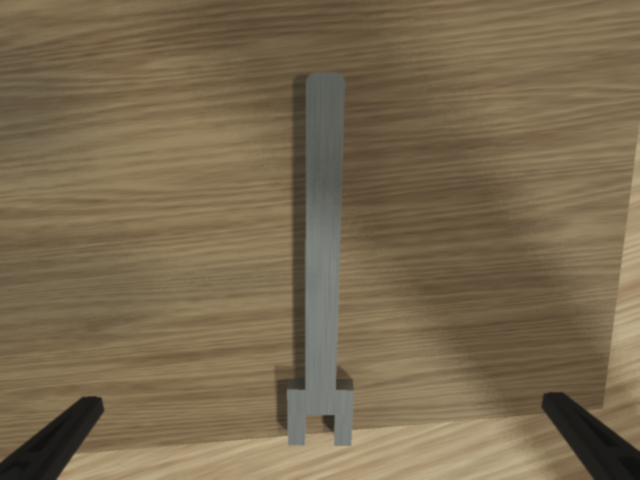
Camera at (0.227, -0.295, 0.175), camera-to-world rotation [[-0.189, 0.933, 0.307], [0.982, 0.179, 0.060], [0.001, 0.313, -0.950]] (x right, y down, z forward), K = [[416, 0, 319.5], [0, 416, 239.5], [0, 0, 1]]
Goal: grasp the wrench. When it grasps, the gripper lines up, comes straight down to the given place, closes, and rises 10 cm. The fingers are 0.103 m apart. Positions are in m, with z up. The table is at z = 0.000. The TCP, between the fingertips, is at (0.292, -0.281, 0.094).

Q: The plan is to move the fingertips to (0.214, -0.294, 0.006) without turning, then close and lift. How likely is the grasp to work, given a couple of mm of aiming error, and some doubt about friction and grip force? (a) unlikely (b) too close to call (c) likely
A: a
